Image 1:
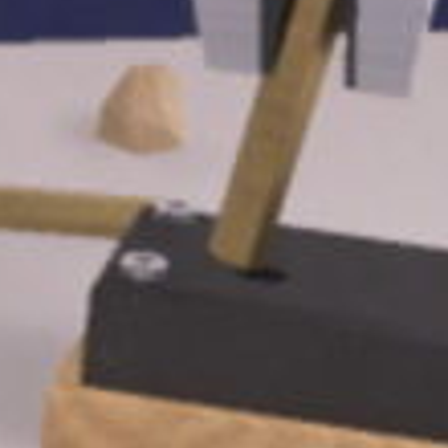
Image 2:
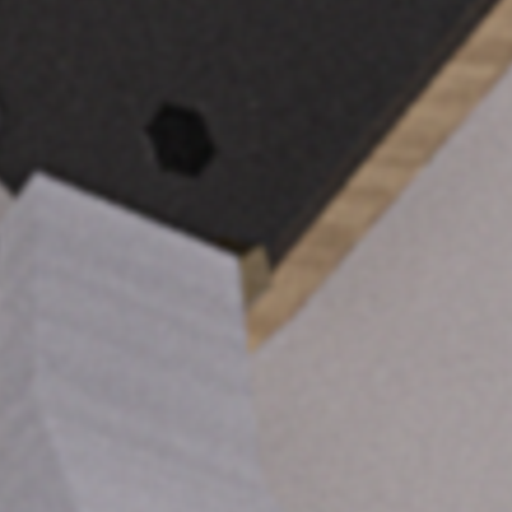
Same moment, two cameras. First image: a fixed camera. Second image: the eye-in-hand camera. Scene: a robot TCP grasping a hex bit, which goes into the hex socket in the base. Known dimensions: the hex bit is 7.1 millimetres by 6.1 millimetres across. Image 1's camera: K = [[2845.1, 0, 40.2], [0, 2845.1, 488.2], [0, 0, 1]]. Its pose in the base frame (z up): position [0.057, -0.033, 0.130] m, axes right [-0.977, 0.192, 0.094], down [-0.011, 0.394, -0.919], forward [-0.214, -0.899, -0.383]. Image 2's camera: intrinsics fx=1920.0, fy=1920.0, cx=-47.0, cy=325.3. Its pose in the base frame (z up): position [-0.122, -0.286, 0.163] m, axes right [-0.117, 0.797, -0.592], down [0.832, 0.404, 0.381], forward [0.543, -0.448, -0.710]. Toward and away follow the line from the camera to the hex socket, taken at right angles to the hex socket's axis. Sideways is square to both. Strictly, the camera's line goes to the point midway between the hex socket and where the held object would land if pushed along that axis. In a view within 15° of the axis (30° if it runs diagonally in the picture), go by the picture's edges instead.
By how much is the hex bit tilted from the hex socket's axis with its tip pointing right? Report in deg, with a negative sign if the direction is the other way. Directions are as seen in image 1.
-10

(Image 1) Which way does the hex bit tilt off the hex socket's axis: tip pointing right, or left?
left

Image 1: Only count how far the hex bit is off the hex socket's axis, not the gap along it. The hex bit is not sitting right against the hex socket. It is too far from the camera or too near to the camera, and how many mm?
Too near to the camera, by 12.1 mm.
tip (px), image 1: [235, 259]
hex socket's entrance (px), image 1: [260, 273]
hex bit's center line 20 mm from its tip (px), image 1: [284, 102]
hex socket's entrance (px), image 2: [178, 142]
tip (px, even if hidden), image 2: [238, 272]
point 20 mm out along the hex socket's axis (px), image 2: [54, 218]
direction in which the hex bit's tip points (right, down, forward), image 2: [0.53, -0.26, 0.81]
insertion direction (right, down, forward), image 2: [0.59, -0.38, 0.71]
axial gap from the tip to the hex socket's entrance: 5.1 mm
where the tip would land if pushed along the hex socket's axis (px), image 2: [266, 251]
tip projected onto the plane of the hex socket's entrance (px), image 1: [230, 300]

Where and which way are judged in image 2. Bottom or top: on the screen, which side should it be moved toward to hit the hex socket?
top

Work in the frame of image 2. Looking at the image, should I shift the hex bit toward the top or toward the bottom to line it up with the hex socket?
Shift it toward the top of the image.
